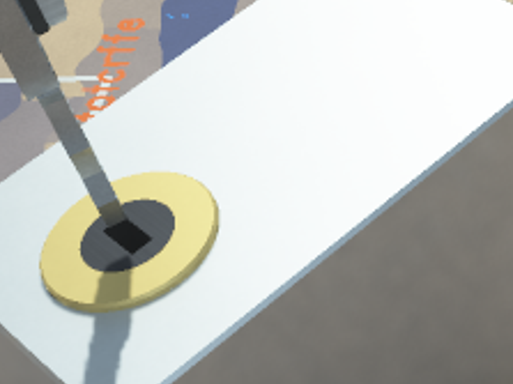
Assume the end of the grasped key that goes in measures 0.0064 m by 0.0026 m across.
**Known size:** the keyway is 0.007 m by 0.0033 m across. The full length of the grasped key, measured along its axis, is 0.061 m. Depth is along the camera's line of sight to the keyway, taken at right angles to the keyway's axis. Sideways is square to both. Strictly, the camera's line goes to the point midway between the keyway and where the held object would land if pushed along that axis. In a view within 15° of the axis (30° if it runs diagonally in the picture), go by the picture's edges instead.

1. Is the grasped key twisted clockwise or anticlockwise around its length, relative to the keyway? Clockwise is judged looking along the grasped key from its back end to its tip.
Clockwise

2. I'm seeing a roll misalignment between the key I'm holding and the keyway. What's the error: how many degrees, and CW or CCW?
17° CW

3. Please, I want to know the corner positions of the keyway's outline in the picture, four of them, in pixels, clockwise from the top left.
(102, 231), (123, 215), (153, 239), (132, 255)

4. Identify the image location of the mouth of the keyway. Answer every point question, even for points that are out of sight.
(127, 235)

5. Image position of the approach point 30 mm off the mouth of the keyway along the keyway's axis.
(35, 59)

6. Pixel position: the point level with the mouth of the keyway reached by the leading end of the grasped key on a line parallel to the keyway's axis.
(126, 239)

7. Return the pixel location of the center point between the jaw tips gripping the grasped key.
(12, 24)

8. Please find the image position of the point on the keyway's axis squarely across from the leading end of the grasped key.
(116, 214)

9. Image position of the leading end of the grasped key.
(115, 217)

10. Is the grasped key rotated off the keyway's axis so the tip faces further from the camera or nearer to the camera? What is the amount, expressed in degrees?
9 degrees further

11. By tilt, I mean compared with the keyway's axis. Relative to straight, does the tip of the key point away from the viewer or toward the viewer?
away

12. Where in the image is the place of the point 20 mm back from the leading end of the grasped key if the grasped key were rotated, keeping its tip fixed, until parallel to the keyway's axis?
(54, 101)

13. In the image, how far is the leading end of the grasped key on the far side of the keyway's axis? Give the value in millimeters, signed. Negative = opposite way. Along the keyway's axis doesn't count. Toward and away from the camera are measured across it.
-0.6

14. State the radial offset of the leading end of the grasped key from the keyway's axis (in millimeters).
0.7

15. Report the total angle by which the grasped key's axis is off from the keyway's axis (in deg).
9
